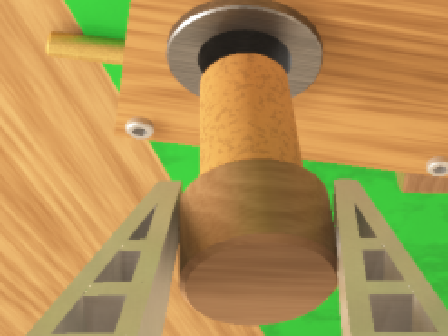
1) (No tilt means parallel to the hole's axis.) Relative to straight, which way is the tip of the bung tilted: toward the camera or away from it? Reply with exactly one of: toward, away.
away
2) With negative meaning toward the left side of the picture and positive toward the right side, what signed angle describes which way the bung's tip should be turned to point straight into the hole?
+4.9°
